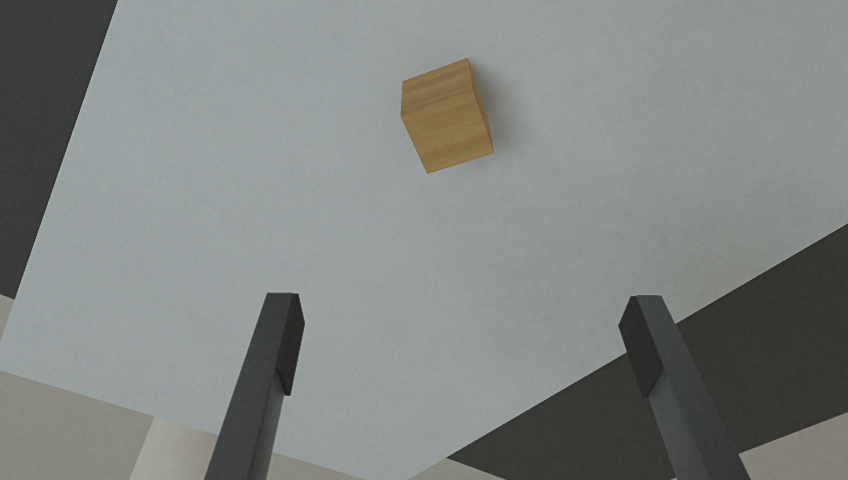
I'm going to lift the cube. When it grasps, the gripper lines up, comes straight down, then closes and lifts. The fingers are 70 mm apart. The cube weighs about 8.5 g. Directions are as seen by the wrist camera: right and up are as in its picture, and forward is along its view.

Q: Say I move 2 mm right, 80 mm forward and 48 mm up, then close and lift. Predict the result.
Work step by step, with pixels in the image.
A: Open fingertips: [356, 149] and [546, 151]
Their height above the table: 9 mm
Way in: clear.
The fingers overlap it by 15 mm from their tips.
They meet a corner or a slope.
That's too steep for friction to hold.
Answer: It slips out as the fingers close.

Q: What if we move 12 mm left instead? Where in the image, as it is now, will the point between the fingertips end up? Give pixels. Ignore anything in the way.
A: [408, 309]

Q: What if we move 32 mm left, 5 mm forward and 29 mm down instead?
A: [320, 434]

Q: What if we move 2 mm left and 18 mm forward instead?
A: [449, 300]

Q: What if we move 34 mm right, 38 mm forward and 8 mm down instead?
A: [571, 319]

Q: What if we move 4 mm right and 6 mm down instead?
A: [482, 337]

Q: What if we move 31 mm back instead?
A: [477, 334]

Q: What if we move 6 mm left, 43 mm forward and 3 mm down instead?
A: [432, 300]
